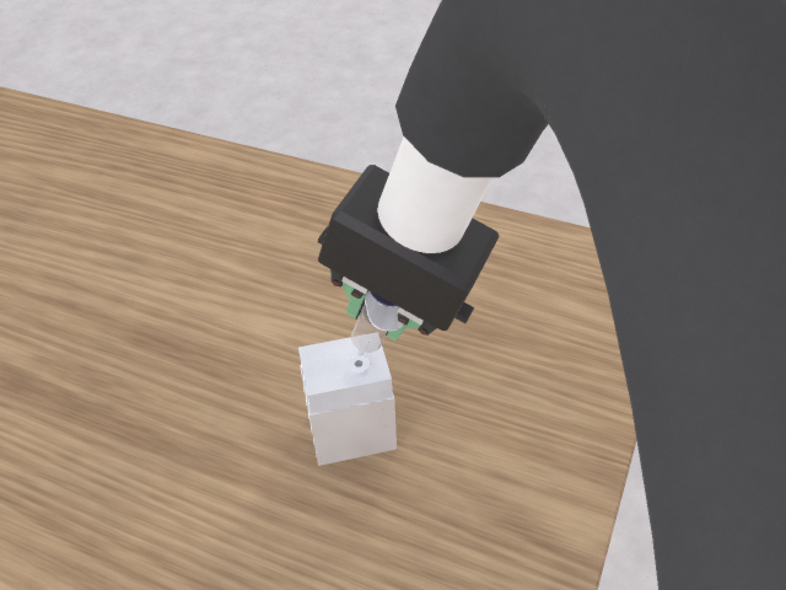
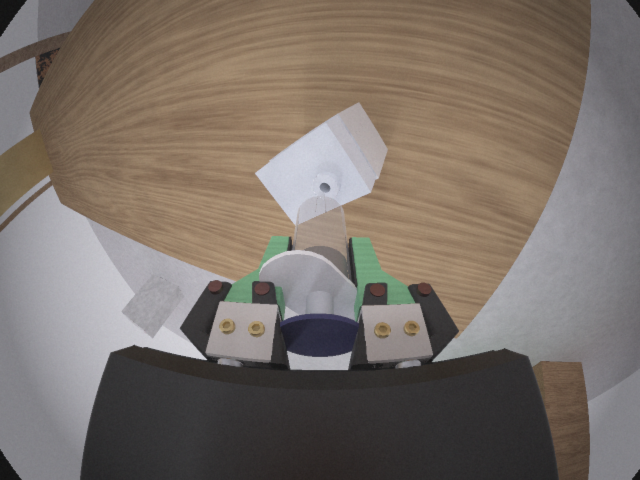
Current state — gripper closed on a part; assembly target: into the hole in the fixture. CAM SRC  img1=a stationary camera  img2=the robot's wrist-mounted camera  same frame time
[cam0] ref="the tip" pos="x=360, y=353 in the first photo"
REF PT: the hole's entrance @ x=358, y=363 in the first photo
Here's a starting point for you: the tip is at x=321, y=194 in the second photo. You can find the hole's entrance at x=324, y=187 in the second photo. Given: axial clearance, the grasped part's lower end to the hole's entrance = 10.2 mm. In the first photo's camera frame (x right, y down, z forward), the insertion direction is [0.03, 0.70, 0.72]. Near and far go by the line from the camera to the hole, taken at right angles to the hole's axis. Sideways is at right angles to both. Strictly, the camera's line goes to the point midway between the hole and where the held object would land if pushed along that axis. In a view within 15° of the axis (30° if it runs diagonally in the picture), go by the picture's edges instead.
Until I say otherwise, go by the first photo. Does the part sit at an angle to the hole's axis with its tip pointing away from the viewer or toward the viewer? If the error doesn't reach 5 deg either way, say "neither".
Away
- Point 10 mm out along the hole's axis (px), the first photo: x=357, y=354
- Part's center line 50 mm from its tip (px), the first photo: x=377, y=314
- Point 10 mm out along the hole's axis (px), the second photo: x=319, y=196
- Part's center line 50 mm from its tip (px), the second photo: x=320, y=264
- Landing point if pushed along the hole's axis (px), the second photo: x=327, y=186
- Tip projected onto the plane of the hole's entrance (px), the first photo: x=360, y=363
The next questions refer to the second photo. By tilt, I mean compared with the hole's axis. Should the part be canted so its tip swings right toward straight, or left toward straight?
Right
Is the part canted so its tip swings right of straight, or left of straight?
Left
